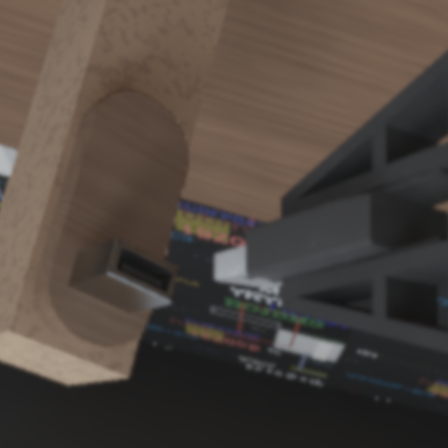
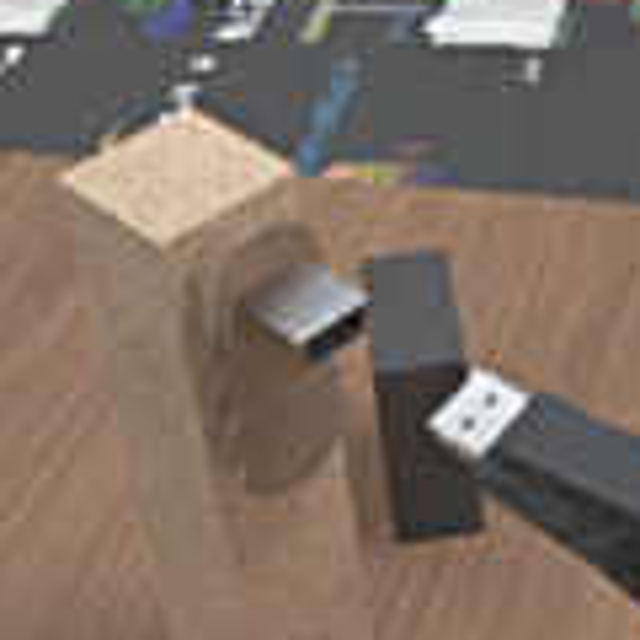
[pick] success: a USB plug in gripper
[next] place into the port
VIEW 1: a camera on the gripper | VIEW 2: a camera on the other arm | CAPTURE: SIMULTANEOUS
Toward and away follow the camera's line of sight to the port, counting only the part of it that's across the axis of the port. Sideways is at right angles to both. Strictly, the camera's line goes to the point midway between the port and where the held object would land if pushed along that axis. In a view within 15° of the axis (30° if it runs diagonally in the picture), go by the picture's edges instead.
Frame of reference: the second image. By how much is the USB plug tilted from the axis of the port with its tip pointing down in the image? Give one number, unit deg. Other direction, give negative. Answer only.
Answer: 0.0
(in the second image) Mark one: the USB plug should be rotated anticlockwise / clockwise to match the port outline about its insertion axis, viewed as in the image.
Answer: clockwise
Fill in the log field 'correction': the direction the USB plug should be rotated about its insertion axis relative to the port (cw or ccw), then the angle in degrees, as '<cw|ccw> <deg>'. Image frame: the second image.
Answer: cw 16.1
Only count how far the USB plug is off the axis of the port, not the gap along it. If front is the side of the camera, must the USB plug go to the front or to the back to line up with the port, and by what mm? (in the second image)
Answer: To the back, 5.1 mm.
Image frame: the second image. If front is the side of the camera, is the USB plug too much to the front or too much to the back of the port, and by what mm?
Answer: Too much to the front, 5.1 mm.
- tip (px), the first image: [242, 271]
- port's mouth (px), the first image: [145, 270]
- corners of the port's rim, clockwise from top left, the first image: [121, 246], [172, 272], [167, 293], [115, 269]
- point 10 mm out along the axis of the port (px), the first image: [170, 262]
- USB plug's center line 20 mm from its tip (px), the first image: [319, 251]
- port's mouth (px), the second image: [334, 336]
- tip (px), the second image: [458, 404]
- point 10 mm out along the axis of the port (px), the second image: [373, 361]
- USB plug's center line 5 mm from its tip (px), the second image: [480, 418]
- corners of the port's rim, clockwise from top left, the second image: [304, 343], [359, 307], [363, 329], [308, 365]
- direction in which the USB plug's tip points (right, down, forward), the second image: [-0.72, -0.34, 0.60]
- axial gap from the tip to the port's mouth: 33.1 mm
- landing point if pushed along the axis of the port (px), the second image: [322, 318]
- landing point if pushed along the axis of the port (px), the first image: [146, 297]
